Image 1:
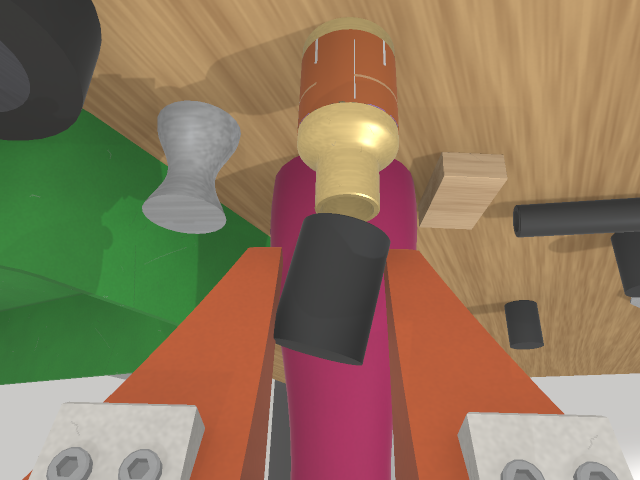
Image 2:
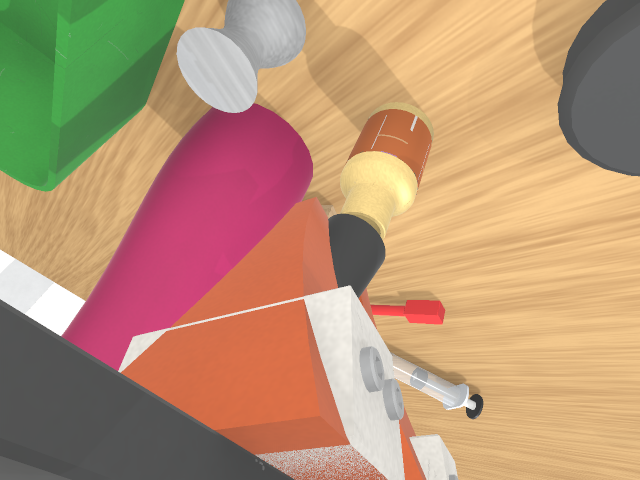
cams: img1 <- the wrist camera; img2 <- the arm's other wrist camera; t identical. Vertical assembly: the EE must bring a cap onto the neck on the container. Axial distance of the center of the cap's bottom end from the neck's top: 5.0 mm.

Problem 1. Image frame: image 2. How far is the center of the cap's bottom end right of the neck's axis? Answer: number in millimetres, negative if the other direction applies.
-0.3
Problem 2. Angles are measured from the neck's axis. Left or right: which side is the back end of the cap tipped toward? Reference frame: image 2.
Left
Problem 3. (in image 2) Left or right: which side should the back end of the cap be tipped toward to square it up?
Right
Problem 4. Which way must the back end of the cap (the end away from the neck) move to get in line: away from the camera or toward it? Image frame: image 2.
Away from the camera
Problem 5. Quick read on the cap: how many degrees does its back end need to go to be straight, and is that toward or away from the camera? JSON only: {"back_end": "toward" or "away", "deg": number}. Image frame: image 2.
{"back_end": "away", "deg": 8}
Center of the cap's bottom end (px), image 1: (346,232)
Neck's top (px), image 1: (347,210)
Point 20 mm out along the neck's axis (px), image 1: (346,301)
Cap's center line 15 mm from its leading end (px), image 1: (328,301)
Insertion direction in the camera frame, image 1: [0.03, -0.90, 0.43]
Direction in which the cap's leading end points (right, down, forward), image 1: [0.26, -0.91, 0.32]
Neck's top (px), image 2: (360,229)
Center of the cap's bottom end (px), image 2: (353,242)
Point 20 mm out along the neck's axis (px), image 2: (336,289)
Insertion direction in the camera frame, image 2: [0.35, -0.74, 0.57]
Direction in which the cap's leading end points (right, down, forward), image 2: [0.52, -0.56, 0.64]
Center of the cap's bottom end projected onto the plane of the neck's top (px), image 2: (359,228)
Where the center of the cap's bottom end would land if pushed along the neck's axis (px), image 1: (346,210)
